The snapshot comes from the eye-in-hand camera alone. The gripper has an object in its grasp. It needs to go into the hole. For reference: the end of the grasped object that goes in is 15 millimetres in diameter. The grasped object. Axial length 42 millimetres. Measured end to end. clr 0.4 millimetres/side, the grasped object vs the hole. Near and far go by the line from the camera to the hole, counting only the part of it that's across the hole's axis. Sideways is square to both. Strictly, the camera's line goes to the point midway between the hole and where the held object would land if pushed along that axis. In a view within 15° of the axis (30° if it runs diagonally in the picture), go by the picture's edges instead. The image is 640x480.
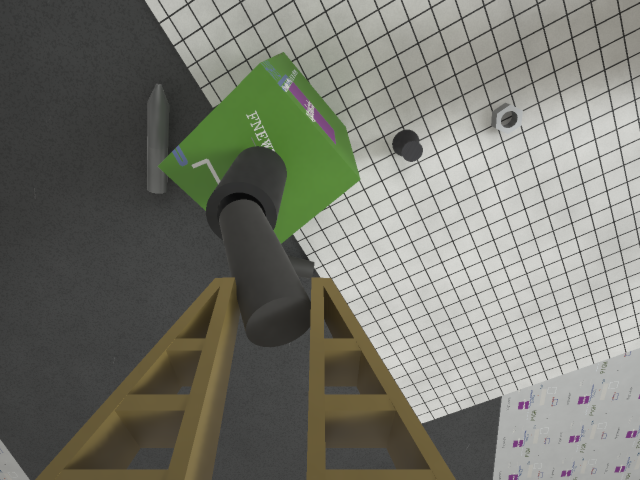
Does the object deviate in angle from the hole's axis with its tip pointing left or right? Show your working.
Tip at (241, 218)
30 mm back along its center line: (267, 286)
If it were straight, that would be at (218, 271)
The difference has a component of 51.2 px right
At about 4.26 px/mm, that's 51.2 / 4.26 = 12.0 mm
Its back end leans asin(12.0 / 30) = 24° that way, so its tip points left
=> left

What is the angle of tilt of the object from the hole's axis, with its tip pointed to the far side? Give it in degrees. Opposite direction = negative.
-1

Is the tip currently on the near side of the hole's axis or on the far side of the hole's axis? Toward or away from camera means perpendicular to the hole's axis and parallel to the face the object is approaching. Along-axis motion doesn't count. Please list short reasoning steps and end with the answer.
Tip at (241, 218), hole at (241, 215)
Gap along the axis ≈ 8.9 mm
Pushed straight in, it lands at (246, 206)
Its miss has a component of 9.8 px to the near side
Scale that way ≈ 2.84 px/mm
Offset = 9.8 / 2.84 = 3.5 mm
=> near side

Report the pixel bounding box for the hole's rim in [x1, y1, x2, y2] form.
[216, 192, 265, 237]

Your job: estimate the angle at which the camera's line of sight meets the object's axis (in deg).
36 degrees

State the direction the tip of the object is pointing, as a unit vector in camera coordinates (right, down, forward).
[-0.35, -0.59, 0.73]
